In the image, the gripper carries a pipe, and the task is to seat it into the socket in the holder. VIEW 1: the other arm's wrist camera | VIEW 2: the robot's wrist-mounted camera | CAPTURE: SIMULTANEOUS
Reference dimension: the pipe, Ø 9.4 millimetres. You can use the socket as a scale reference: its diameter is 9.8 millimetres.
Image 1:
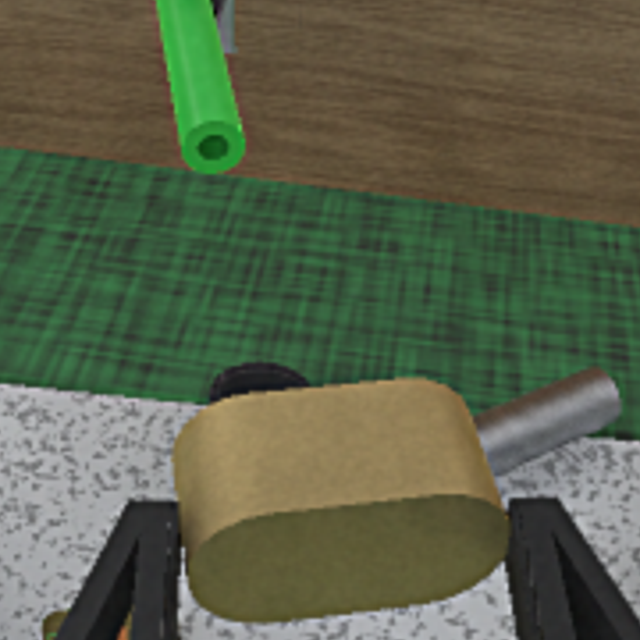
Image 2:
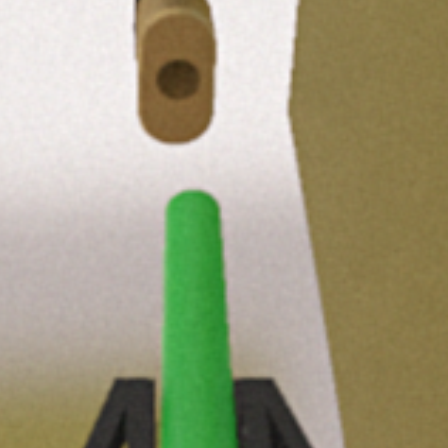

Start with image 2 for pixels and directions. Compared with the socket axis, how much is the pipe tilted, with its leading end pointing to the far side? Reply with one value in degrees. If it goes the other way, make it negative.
+1
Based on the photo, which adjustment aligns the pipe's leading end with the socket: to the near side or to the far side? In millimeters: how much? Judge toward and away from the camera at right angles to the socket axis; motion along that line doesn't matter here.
Far side, 5.1 mm
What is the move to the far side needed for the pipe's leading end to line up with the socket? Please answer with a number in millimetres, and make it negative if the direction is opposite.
+5.1
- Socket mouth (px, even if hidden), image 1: [319, 441]
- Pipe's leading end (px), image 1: [213, 147]
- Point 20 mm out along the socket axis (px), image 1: [291, 326]
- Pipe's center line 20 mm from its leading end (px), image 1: [198, 77]
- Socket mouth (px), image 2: [178, 79]
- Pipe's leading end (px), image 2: [192, 212]
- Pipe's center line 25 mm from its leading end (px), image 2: [195, 304]
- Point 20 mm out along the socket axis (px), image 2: [182, 122]
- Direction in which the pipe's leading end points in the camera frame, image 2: [0.04, -0.48, 0.88]
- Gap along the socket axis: 61.4 mm
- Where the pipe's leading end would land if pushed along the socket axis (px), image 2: [178, 58]
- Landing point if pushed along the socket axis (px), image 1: [273, 444]
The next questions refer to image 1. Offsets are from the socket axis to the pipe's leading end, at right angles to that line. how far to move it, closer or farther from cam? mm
farther, 1.0 mm
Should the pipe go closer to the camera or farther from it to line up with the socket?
Farther
